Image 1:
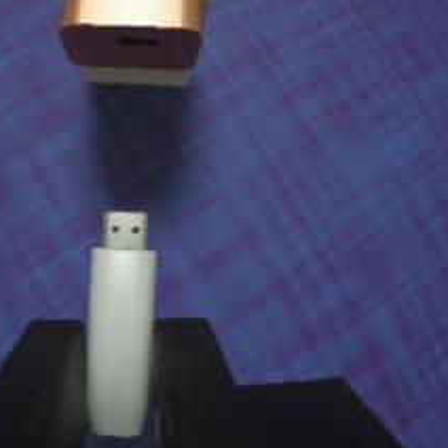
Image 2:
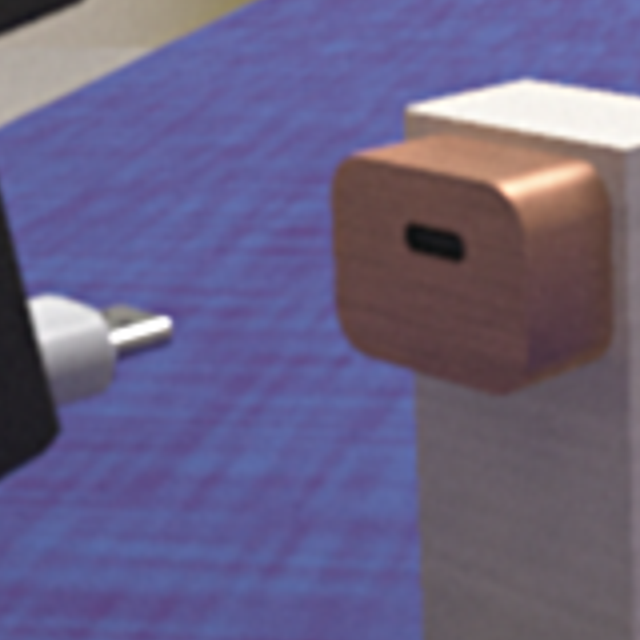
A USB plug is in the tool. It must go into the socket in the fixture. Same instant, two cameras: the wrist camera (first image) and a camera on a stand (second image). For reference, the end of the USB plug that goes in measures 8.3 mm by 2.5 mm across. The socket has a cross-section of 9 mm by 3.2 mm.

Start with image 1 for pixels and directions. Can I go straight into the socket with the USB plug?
Yes. It's lined up and straight, so guide it straight in.
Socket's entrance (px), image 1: (138, 41)
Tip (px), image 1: (126, 212)
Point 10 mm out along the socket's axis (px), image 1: (135, 87)
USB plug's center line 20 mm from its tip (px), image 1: (121, 319)
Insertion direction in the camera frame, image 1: [0.05, -1.00, 0.05]
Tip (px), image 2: (146, 324)
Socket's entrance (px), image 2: (434, 242)
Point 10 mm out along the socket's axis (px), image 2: (359, 264)
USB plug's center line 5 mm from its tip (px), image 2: (97, 338)
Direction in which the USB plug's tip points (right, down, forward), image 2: [0.68, -0.14, 0.72]
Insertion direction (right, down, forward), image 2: [0.68, -0.14, 0.72]
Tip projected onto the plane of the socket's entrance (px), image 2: (432, 241)
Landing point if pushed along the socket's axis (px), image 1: (136, 41)
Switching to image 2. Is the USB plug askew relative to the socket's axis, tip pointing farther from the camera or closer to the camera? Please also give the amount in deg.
0 degrees
